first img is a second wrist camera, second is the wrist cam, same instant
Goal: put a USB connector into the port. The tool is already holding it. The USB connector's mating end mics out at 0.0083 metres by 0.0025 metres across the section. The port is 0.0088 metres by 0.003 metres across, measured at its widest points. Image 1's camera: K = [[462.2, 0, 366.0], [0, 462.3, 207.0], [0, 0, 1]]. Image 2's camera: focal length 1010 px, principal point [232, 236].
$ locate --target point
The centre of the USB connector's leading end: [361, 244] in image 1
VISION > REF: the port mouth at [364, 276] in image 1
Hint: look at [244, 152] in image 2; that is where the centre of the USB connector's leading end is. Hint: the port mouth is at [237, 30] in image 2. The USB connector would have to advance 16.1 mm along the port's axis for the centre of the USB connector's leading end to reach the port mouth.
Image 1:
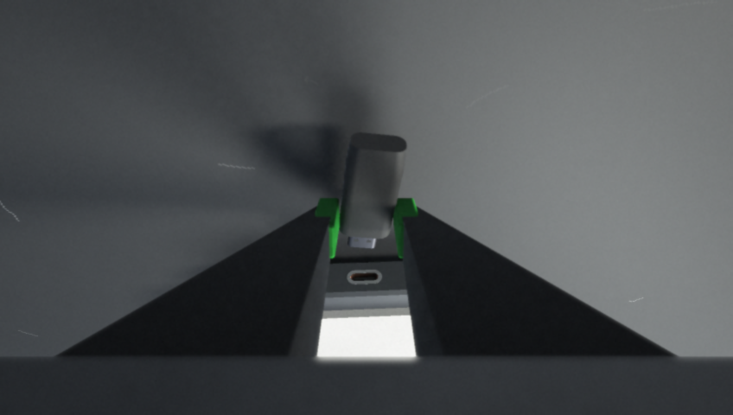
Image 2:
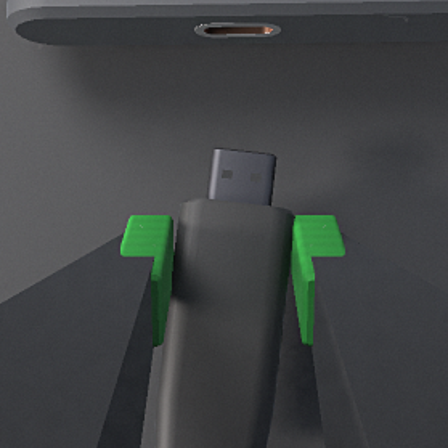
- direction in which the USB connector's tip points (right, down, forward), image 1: [-0.12, 0.70, 0.71]
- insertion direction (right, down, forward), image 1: [0.00, 0.70, 0.72]
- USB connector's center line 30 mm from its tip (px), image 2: [216, 388]
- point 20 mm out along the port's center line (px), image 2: [237, 182]
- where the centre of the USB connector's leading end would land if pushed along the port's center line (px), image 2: [244, 30]
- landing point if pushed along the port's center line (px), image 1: [361, 277]
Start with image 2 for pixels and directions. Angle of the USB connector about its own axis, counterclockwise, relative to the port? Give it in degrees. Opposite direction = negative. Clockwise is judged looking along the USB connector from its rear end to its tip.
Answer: -2.7
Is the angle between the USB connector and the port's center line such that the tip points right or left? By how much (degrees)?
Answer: right, 6.5 degrees
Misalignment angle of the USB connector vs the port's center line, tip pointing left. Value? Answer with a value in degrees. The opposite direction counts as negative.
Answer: -6.5
